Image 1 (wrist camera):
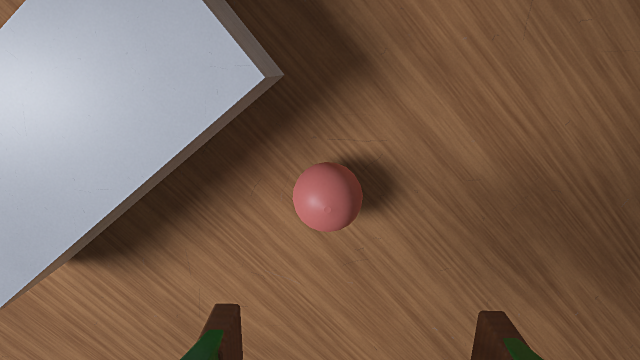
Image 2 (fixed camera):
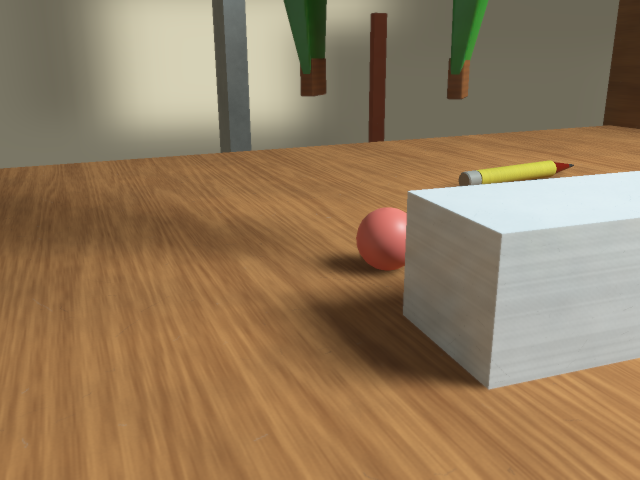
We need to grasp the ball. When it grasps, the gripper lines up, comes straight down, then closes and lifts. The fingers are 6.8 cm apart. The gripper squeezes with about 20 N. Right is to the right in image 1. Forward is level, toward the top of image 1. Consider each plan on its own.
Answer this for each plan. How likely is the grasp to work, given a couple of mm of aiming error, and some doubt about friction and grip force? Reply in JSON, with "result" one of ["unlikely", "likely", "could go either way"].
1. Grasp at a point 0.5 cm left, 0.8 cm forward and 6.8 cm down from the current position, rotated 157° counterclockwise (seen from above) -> {"result": "likely"}
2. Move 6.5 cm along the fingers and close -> {"result": "unlikely"}
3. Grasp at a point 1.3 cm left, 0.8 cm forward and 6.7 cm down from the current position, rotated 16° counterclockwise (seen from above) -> {"result": "likely"}
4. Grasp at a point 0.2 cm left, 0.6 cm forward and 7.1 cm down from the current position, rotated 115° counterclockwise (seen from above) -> {"result": "likely"}
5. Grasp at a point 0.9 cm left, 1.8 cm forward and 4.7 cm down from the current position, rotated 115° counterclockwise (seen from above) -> {"result": "unlikely"}
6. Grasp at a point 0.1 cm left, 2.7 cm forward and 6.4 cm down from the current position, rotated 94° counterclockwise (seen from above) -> {"result": "could go either way"}
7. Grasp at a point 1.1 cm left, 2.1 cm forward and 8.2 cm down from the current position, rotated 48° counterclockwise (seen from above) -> {"result": "likely"}
